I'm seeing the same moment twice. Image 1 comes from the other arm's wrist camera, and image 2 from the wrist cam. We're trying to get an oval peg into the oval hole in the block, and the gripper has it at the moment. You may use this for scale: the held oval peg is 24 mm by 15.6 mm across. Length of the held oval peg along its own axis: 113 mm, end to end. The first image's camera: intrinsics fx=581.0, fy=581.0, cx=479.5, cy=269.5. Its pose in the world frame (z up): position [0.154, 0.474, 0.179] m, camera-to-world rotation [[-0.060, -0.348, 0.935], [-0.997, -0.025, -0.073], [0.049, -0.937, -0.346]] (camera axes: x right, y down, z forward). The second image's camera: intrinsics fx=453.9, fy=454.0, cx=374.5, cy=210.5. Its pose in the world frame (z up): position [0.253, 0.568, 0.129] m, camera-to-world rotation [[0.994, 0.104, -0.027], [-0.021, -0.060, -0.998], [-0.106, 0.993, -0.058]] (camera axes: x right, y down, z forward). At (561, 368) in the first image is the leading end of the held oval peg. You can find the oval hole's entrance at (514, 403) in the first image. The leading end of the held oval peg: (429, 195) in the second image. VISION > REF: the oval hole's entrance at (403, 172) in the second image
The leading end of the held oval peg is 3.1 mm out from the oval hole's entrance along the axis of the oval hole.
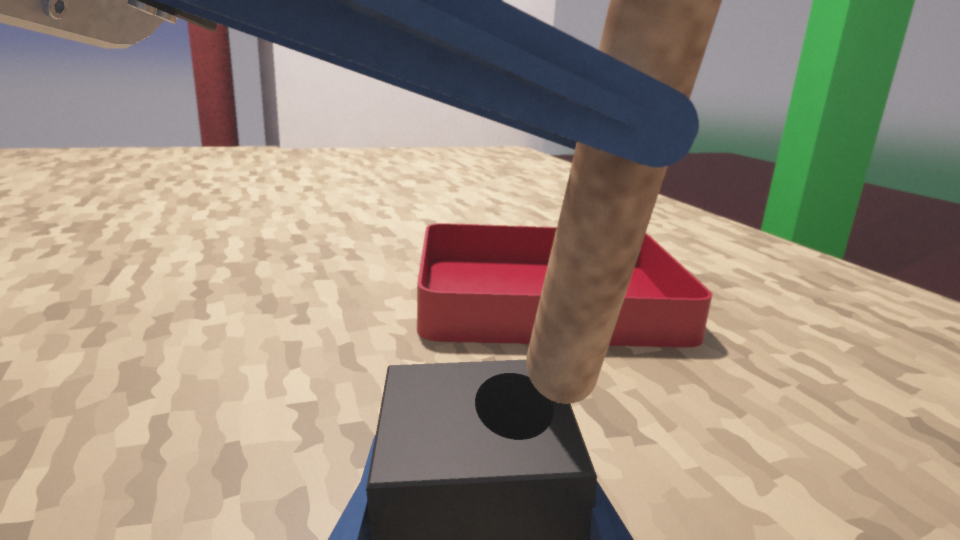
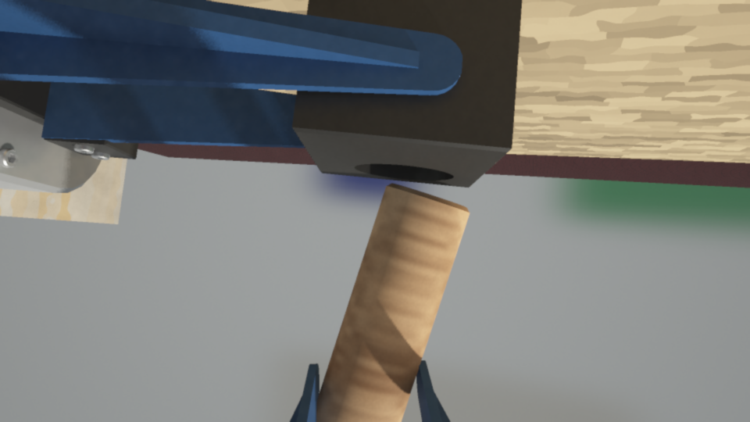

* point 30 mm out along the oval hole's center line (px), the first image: (514, 265)
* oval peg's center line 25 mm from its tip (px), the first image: (588, 271)
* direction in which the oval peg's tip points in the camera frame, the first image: [-0.14, 0.84, 0.53]
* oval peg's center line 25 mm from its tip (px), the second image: (400, 284)
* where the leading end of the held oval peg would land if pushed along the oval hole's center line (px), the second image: (430, 184)
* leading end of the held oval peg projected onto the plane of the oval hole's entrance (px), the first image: (560, 380)
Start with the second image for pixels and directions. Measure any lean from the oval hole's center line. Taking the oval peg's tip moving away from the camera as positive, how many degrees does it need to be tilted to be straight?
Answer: 7.4°
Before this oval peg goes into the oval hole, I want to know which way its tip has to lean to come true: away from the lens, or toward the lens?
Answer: Away from the lens
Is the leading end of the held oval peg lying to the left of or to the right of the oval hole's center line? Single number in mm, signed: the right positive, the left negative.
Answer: +7
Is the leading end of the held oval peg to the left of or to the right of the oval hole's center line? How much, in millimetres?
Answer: right, 7 mm
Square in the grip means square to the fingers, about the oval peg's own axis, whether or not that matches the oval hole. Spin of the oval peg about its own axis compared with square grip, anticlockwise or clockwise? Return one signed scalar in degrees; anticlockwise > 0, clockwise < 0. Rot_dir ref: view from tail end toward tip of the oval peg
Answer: -8.7
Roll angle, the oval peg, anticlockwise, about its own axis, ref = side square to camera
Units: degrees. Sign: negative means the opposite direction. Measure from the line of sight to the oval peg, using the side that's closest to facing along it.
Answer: -16.6
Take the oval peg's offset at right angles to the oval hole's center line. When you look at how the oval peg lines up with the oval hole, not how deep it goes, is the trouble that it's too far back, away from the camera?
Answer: Yes
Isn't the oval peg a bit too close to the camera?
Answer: No
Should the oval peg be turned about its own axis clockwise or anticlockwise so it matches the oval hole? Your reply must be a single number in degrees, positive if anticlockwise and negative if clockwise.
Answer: +12.8
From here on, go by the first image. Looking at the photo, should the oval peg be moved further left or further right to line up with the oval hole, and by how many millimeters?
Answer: Further left, 10 mm
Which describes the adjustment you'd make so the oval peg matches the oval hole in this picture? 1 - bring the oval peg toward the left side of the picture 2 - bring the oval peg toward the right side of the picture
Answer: 1
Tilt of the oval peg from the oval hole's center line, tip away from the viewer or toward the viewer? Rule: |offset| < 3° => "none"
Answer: away
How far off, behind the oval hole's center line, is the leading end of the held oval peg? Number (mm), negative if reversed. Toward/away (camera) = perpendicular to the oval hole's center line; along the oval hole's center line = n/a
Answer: +9
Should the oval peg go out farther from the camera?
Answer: No
